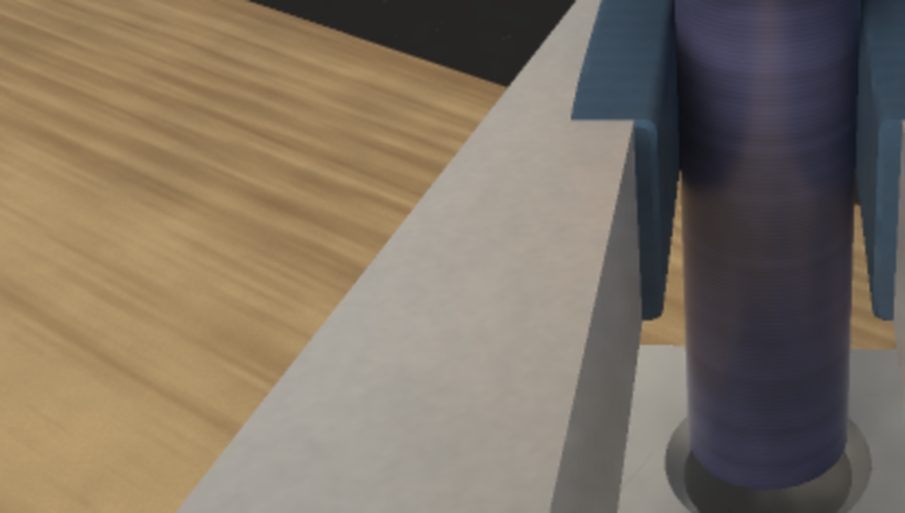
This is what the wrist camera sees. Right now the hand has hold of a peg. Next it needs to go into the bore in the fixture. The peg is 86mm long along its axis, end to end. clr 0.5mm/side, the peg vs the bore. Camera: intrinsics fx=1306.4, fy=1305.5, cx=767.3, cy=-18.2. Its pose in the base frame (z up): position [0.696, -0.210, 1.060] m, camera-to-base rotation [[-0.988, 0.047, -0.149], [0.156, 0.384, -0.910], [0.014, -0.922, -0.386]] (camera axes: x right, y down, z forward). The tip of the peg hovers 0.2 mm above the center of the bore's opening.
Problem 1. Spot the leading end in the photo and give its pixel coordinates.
[767, 444]
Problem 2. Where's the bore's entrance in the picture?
[768, 458]
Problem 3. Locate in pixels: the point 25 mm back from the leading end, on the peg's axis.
[767, 252]
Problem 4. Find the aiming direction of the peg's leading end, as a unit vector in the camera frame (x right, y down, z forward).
[0.00, 0.92, 0.39]
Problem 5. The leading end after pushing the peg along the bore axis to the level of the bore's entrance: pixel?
[767, 446]
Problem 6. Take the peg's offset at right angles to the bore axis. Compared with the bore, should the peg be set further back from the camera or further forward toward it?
Further forward
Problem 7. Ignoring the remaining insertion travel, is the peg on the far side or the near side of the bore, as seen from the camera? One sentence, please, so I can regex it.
It is on the far side.
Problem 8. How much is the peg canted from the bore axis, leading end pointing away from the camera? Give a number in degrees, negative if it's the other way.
0
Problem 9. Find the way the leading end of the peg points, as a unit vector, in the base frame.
[-0.01, 0.00, -1.00]
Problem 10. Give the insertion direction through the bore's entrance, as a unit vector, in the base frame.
[0.00, 0.00, -1.00]
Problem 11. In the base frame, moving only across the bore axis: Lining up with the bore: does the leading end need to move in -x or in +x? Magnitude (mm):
0.2 mm +x
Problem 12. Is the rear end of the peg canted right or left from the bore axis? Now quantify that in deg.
1° left
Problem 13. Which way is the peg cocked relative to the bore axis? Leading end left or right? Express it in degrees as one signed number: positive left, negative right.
-1
